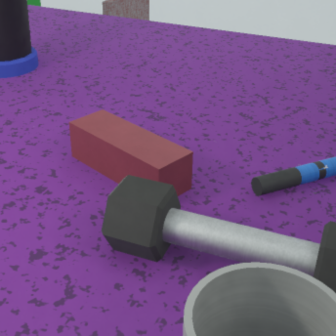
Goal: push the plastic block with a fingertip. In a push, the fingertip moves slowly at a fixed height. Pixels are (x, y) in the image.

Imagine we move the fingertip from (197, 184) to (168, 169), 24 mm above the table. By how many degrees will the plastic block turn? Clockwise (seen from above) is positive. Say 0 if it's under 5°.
0

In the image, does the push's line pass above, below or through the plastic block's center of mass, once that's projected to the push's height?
Through it

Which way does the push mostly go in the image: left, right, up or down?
left
